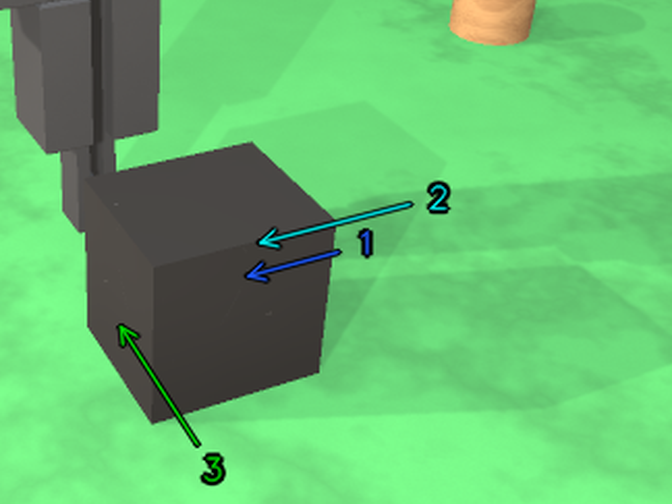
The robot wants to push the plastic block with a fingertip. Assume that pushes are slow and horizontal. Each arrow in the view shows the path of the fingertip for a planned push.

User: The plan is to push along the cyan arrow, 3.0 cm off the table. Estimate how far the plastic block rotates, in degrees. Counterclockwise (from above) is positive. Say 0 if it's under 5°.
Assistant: 0

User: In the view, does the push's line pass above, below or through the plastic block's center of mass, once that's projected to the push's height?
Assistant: Through it

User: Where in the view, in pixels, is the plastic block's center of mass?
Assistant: (203, 277)

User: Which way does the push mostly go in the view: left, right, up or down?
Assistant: left

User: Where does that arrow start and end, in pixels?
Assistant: From (410, 204) to (260, 242)
